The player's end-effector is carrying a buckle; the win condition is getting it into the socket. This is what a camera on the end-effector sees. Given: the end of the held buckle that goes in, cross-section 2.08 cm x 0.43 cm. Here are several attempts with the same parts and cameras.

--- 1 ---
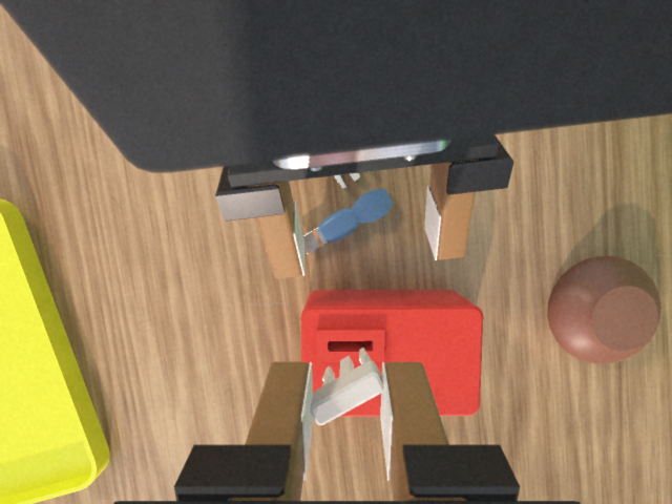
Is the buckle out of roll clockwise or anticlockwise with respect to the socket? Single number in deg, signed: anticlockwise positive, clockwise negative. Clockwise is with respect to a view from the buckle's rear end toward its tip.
29
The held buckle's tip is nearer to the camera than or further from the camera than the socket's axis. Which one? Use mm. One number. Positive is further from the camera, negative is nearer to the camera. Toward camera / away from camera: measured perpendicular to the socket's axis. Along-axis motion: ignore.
1
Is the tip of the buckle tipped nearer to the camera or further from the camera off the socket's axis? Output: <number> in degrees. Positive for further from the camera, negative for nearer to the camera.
7
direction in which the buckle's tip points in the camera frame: [0.00, 0.01, 1.00]

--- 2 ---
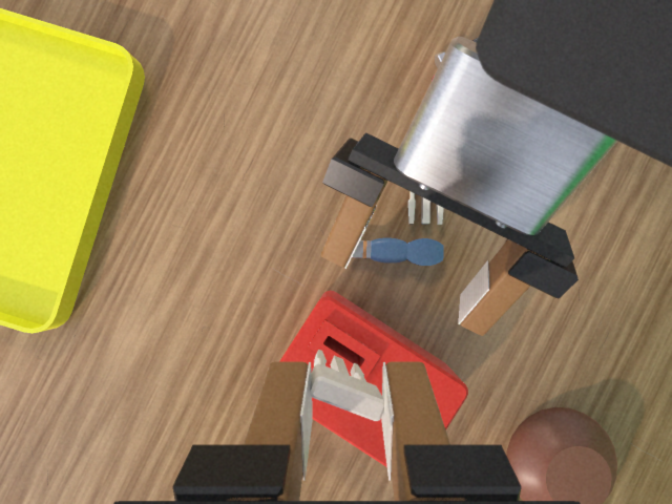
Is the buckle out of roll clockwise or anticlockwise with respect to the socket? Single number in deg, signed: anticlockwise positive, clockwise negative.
10
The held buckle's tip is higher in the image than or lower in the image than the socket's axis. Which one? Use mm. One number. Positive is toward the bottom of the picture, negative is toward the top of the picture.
-1
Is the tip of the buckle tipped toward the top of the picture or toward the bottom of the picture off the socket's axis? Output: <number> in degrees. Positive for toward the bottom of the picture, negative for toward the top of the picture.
0
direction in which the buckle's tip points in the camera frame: [-0.11, 0.01, 0.99]

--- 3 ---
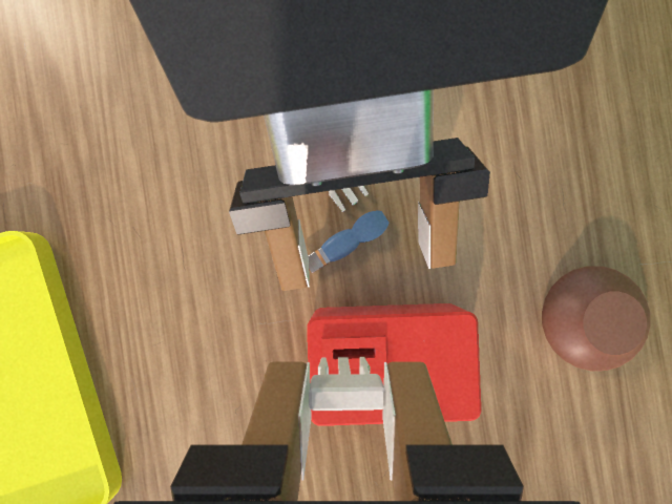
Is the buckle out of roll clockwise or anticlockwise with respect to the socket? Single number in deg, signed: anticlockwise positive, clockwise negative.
-2
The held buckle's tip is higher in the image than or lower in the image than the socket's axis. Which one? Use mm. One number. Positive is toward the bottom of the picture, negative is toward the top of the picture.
-3
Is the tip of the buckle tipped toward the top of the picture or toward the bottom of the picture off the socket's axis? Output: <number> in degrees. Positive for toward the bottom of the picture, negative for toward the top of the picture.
0
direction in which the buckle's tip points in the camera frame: [-0.04, 0.02, 1.00]

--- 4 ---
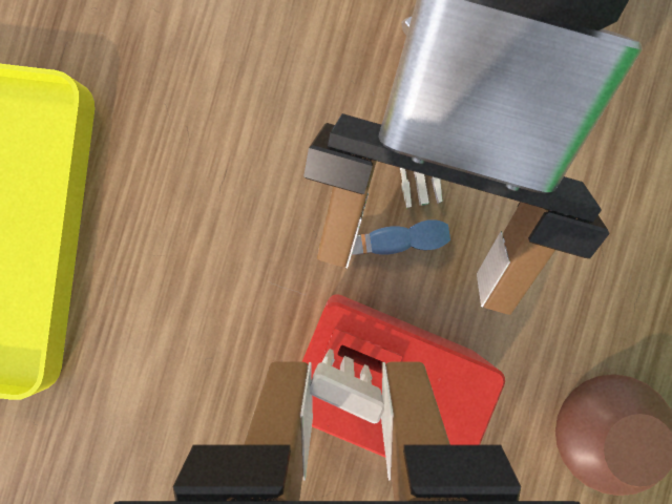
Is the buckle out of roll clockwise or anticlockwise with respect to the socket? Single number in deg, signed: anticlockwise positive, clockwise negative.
-2
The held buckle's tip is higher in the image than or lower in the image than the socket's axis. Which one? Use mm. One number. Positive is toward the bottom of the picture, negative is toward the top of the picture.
1
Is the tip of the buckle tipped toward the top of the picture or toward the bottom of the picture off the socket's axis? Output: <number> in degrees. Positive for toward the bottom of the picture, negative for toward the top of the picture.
0
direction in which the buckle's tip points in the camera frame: [0.00, 0.01, 1.00]

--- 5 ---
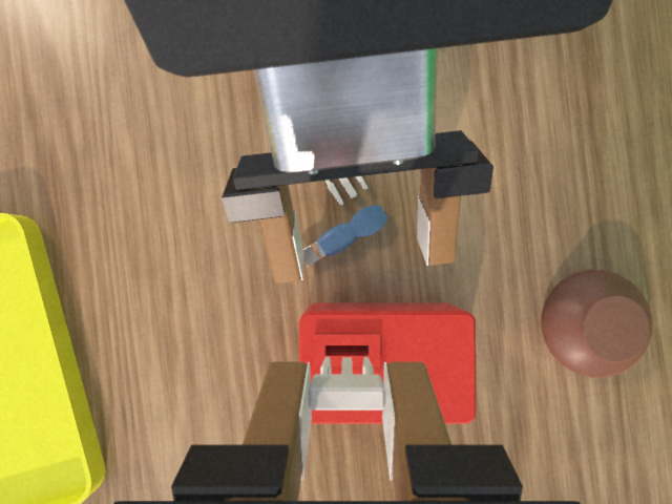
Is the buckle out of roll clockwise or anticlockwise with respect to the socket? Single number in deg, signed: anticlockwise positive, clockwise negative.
0
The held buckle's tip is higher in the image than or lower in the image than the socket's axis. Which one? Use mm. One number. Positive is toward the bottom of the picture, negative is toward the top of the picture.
0
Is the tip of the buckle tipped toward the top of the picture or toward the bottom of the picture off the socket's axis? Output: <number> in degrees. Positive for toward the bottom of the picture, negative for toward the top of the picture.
0
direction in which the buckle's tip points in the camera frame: [0.00, 0.01, 1.00]

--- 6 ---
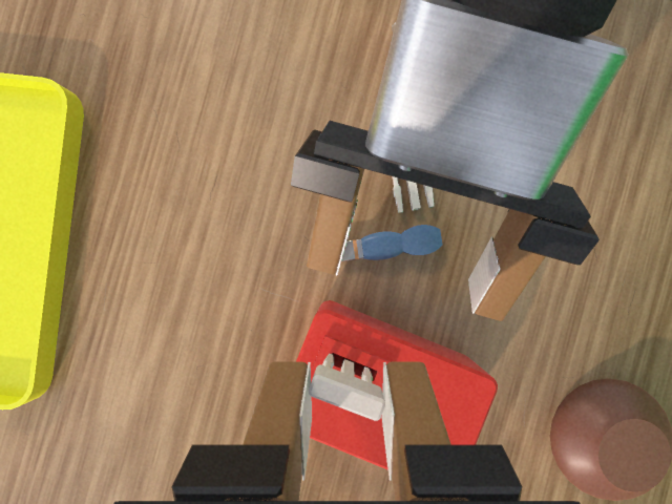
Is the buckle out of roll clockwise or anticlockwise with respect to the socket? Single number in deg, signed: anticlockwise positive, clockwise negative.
2
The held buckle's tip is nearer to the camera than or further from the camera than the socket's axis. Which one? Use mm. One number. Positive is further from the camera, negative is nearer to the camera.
-1
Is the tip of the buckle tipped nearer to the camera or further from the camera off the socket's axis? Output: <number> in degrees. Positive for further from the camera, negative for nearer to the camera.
2
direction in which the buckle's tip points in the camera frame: [0.00, 0.06, 1.00]

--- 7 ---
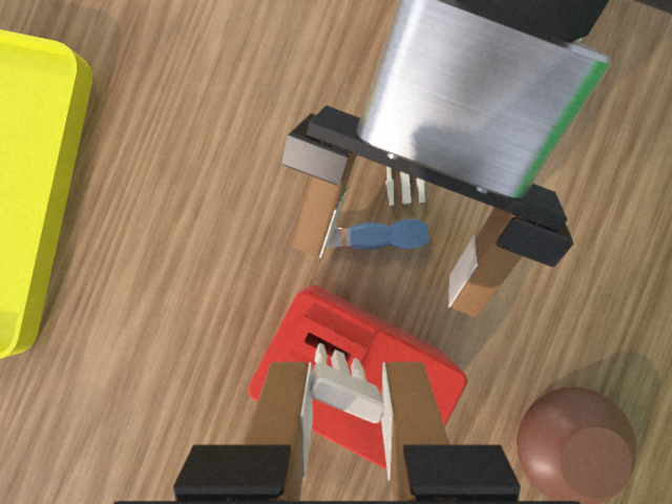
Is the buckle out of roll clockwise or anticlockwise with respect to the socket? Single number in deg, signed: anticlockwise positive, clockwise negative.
3
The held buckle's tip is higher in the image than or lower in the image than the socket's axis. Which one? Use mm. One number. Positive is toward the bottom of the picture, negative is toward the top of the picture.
2
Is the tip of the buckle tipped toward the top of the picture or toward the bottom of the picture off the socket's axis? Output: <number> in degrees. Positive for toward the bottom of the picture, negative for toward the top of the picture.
-5
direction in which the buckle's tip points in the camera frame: [-0.11, -0.06, 0.99]

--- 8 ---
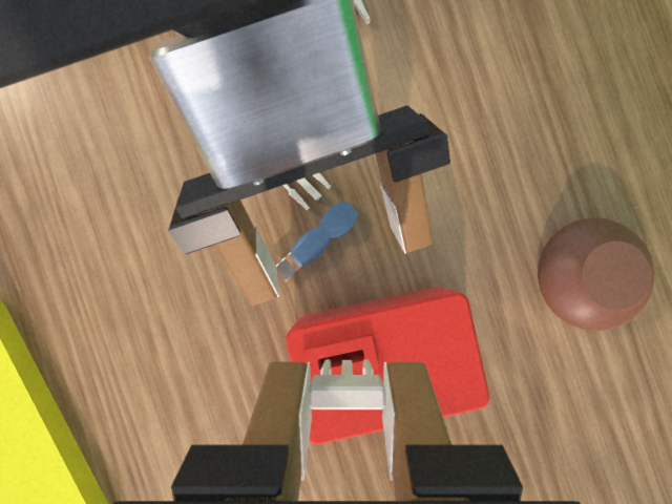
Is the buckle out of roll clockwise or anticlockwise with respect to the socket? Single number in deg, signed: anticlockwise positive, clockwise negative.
-12
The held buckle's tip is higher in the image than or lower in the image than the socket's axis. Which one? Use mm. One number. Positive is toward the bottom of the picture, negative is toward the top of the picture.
0
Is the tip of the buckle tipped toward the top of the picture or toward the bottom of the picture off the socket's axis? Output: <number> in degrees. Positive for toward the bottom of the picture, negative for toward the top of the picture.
2
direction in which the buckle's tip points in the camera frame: [0.00, 0.05, 1.00]
